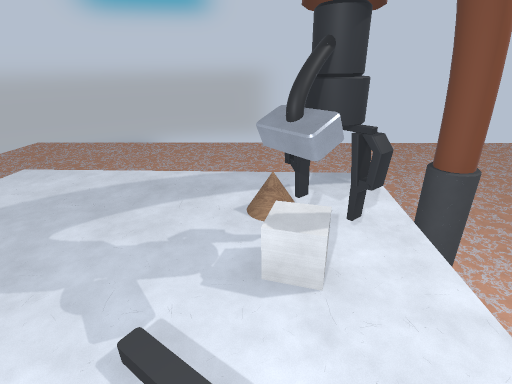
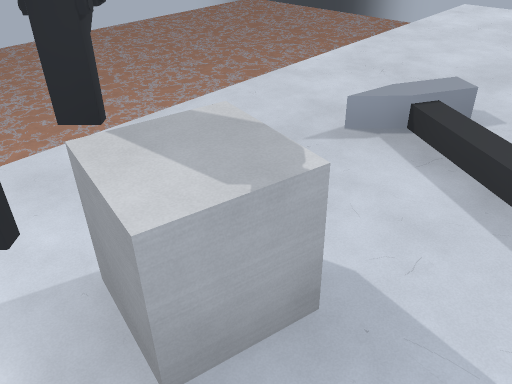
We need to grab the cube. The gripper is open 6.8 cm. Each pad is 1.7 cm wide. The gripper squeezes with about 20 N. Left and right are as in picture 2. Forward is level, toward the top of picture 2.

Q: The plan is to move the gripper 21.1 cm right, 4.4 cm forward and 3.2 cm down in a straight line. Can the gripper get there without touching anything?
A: No
